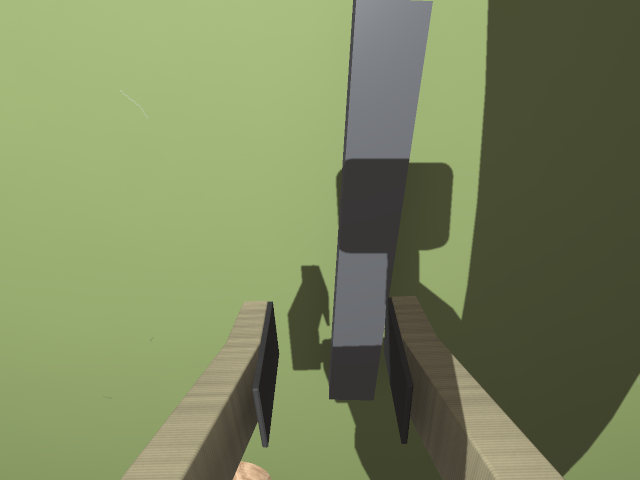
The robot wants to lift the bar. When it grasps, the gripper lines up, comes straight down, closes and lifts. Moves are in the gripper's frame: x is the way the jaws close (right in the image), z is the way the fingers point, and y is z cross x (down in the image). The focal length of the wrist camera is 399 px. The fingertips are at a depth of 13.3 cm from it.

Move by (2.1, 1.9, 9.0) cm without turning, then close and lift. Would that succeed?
Yes.

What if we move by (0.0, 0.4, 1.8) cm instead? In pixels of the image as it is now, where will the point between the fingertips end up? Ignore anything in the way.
(330, 302)
